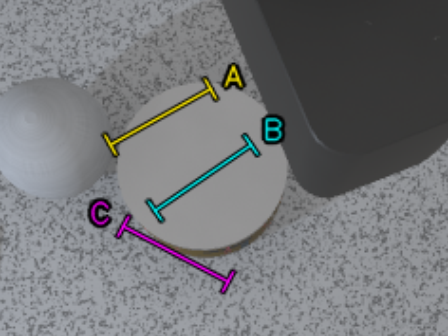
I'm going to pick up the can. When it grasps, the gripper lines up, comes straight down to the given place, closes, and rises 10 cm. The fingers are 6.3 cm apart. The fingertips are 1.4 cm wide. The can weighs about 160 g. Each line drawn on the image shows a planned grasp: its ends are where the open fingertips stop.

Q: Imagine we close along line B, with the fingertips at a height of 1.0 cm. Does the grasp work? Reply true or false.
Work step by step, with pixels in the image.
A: Open fingertips: (155, 210) and (251, 145)
Way in: a finger hits the can at (145, 214).
Answer: false
